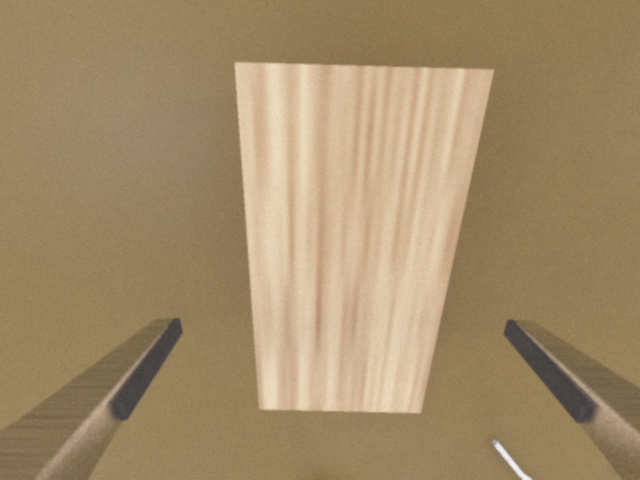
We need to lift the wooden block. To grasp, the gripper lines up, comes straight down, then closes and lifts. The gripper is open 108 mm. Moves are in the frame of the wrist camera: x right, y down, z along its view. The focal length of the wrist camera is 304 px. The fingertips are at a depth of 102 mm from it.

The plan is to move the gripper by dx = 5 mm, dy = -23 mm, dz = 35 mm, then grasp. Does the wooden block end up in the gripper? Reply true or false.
true
